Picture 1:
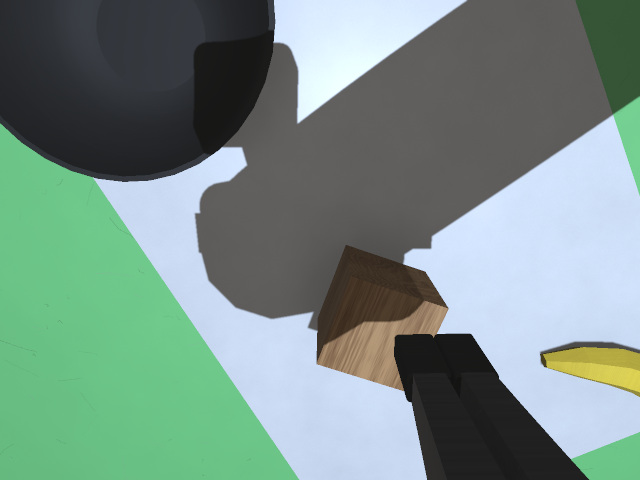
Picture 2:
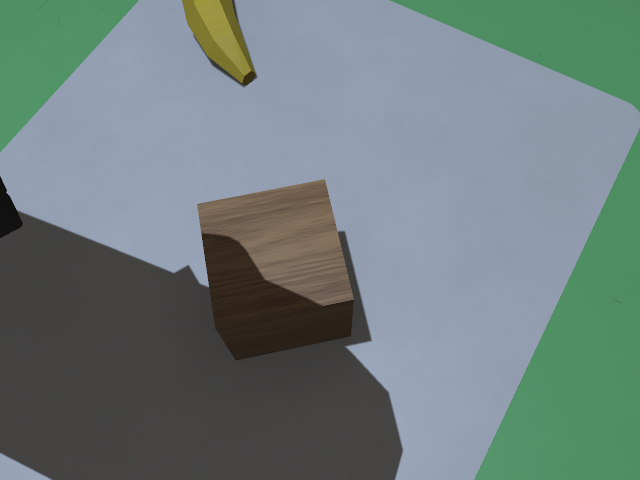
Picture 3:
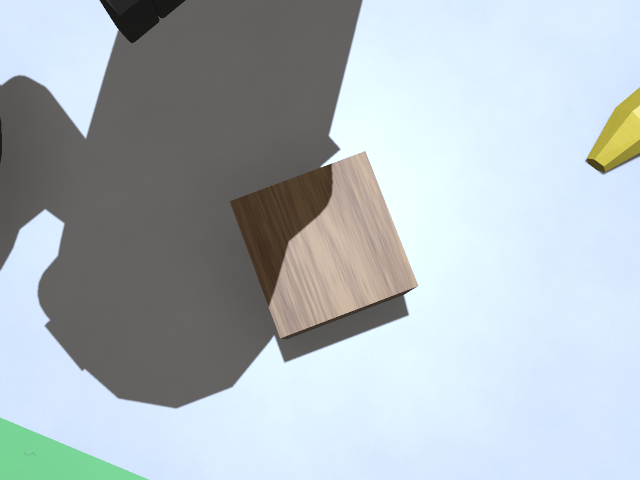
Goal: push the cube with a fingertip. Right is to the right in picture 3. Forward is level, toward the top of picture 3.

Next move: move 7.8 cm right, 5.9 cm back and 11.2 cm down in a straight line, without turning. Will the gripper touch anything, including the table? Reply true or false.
false
